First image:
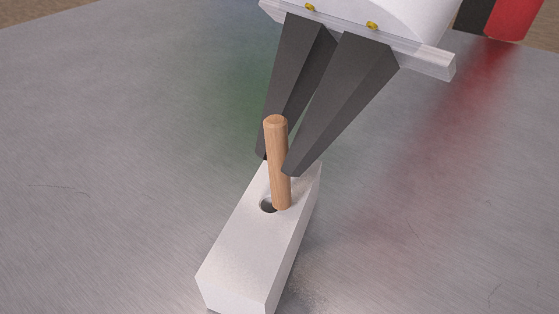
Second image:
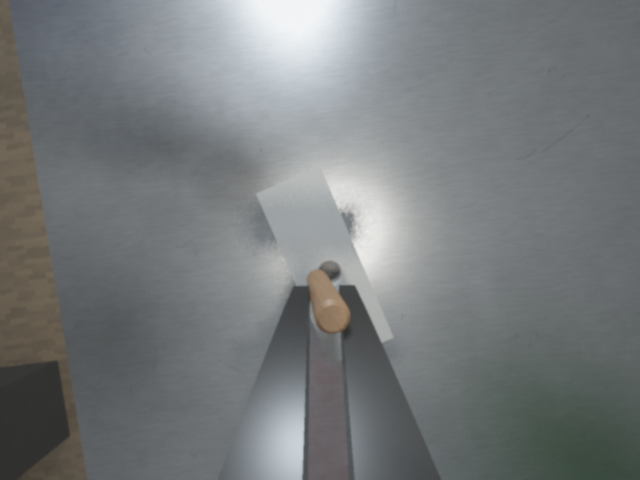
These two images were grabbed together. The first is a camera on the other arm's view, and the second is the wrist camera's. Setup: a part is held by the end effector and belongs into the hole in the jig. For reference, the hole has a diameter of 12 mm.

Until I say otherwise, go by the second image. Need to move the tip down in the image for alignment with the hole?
No
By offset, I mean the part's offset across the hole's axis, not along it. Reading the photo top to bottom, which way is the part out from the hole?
Toward the bottom
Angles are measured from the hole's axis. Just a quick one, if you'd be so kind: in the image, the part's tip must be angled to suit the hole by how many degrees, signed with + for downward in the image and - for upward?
+2°
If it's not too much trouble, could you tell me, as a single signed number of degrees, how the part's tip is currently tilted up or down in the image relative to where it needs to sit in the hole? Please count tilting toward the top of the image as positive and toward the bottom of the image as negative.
+2°
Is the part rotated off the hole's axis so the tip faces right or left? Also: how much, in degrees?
Left, 6°
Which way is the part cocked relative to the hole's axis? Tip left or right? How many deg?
Left, 6°
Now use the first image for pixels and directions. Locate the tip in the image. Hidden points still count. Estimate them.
(282, 204)
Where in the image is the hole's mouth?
(270, 203)
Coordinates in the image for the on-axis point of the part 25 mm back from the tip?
(279, 172)
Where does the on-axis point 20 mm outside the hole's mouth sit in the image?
(269, 181)
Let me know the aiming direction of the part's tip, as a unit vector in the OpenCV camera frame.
[0.06, 0.78, 0.62]
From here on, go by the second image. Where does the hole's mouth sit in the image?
(329, 273)
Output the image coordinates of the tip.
(317, 279)
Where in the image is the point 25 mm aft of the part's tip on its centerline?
(322, 291)
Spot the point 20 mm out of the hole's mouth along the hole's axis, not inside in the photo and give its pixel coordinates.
(330, 280)
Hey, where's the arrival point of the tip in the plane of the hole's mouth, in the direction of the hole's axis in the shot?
(317, 278)
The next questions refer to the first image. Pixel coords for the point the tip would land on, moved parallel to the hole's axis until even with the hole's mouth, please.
(282, 207)
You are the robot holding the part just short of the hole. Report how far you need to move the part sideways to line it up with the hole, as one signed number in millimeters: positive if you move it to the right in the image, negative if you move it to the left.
-7 mm
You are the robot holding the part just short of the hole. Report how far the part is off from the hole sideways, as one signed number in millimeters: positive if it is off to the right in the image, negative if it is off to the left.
+7 mm
